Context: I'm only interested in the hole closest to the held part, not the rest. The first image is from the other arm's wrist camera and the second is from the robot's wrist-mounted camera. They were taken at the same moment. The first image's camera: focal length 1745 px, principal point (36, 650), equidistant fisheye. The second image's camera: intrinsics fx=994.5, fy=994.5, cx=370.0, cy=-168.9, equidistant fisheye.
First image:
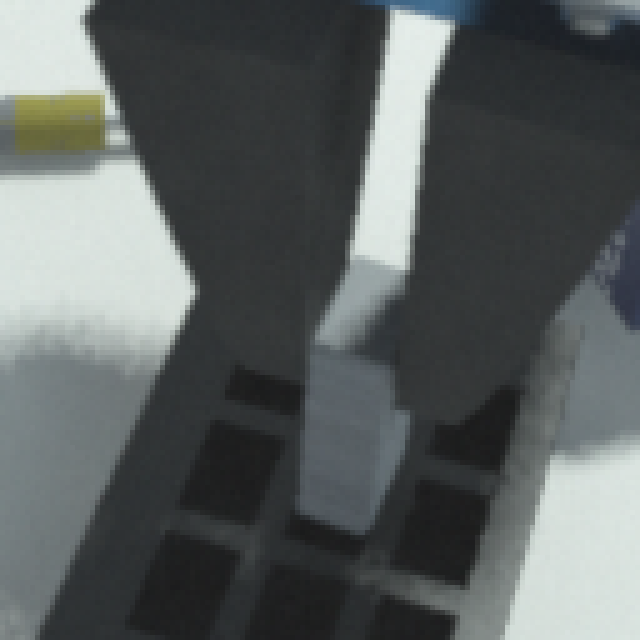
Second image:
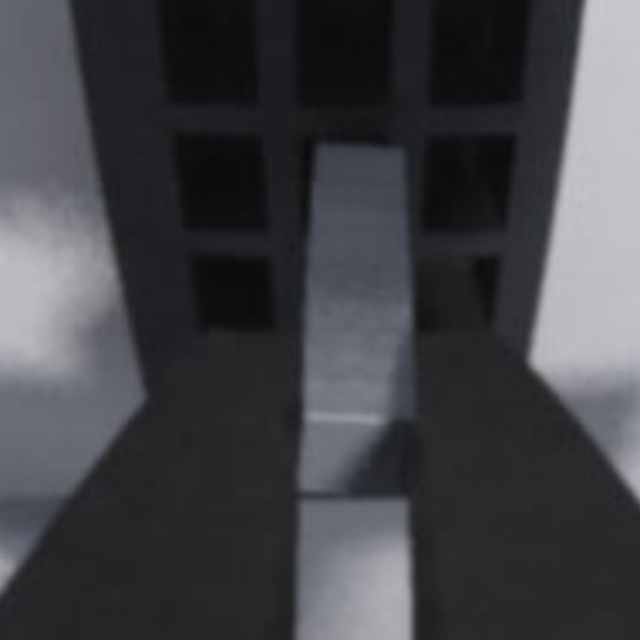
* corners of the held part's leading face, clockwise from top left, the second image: (317, 141), (403, 147), (388, 235), (309, 230)
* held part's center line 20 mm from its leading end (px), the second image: (353, 330)
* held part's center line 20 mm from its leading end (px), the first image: (362, 389)
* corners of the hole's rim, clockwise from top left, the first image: (315, 446), (390, 467), (359, 559), (281, 536)
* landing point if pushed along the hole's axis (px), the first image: (349, 493)
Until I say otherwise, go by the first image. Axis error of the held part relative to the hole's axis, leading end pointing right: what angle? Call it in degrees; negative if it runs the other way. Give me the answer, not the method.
1
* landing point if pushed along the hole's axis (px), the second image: (354, 176)
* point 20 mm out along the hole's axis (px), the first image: (351, 402)
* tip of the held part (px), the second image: (354, 190)
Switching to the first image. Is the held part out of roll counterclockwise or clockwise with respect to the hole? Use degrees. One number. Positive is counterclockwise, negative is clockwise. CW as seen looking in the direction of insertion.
-5
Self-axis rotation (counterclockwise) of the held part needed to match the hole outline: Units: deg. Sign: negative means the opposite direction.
5
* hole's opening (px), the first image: (337, 501)
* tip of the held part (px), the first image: (351, 482)
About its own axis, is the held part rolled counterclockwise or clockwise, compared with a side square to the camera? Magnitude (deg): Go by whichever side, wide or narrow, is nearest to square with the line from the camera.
clockwise, 15°
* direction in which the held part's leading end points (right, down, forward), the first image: [0.08, 0.48, 0.87]
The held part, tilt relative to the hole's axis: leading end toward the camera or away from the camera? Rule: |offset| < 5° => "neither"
neither
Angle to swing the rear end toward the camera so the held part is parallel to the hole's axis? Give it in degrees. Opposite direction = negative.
-4
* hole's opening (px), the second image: (344, 187)
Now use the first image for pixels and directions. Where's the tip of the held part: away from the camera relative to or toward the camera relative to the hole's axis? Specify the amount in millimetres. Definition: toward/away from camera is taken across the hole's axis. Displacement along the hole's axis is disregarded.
away, 1.6 mm
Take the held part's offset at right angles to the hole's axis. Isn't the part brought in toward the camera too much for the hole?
No
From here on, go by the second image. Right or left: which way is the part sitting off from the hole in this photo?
right
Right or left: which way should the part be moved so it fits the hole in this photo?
left
